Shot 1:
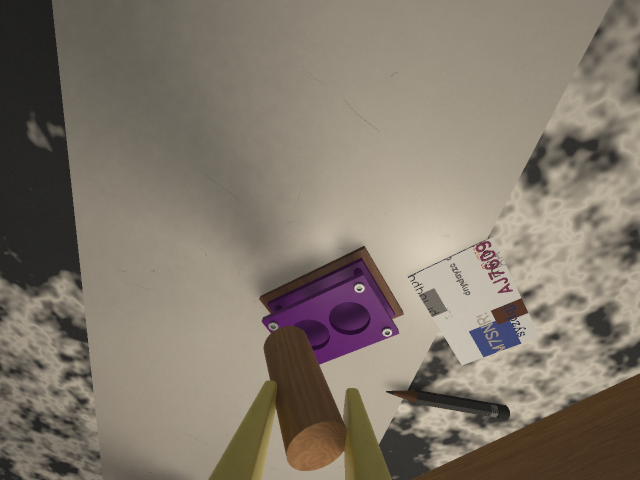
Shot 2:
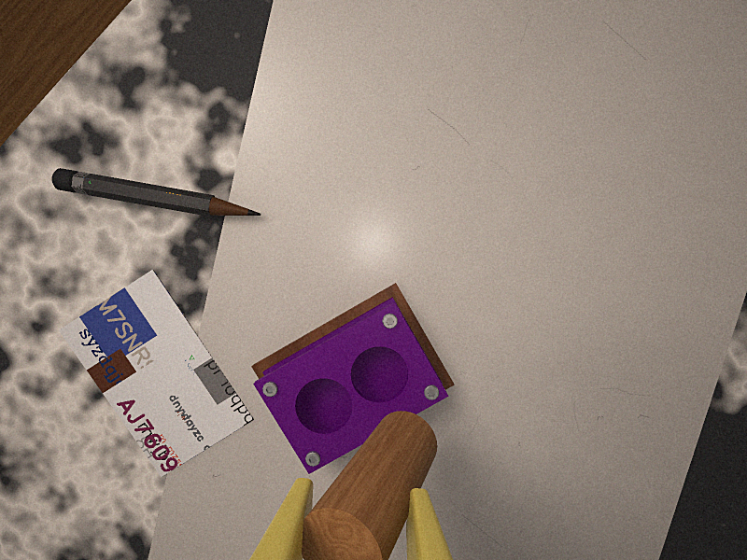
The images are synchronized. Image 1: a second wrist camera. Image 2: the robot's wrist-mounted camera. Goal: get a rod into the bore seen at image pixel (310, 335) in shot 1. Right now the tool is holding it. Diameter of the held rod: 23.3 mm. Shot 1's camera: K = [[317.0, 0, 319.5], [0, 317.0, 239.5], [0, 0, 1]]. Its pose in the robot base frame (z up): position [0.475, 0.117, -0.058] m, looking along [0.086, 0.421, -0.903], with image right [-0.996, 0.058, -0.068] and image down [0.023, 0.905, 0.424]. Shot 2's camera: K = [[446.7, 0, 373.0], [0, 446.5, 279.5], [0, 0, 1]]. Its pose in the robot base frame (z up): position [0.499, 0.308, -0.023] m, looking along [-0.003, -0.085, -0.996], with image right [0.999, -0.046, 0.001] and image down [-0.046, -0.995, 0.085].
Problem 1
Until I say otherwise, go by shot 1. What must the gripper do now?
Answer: Swing the rod's tail end 20 degrees left and 8 degrees farther from the camera, pivoting on its leading end. Move the rod 12.3 mm right and 15.0 mm farther from the camera. Then guide it straight in.
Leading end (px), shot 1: (286, 345)
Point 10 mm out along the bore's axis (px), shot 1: (308, 347)
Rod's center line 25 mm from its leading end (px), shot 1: (297, 380)
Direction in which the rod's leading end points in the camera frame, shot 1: [-0.30, -0.34, 0.89]
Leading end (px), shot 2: (406, 440)
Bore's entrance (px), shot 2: (379, 374)
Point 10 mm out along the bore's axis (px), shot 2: (379, 382)
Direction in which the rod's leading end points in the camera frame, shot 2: [0.36, -0.15, 0.92]
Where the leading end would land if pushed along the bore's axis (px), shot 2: (401, 413)
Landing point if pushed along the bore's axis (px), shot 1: (293, 312)
